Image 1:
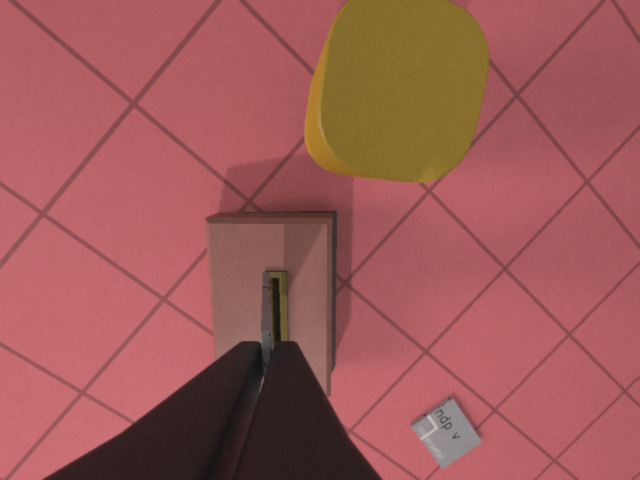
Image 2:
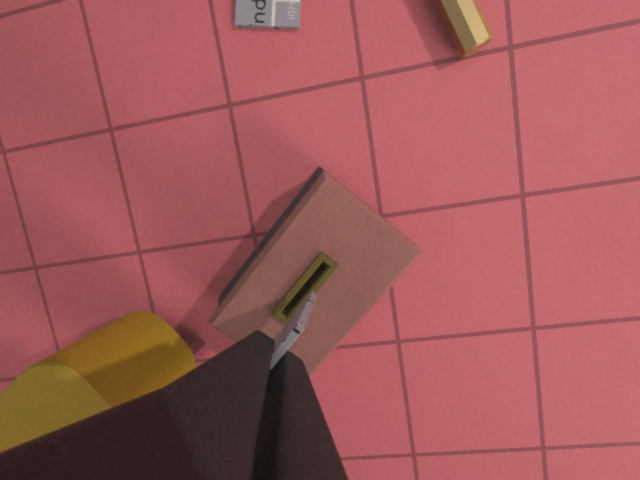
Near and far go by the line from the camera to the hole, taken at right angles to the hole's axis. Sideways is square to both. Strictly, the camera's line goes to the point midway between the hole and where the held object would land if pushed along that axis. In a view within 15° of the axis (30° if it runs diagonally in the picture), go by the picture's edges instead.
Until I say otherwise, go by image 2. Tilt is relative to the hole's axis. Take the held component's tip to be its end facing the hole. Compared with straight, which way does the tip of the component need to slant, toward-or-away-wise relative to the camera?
Toward the camera
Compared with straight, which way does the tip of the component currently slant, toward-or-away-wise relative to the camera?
Away from the camera
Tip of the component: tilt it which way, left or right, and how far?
6° to the left
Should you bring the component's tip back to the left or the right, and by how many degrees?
The left, 6°
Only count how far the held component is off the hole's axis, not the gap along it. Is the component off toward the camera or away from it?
away
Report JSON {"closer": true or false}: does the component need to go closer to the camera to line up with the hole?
{"closer": true}
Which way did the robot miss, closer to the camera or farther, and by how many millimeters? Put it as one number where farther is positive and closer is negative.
+6.2 mm
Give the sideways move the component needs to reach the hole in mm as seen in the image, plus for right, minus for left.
+2.6 mm
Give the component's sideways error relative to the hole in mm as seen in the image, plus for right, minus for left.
-2.6 mm
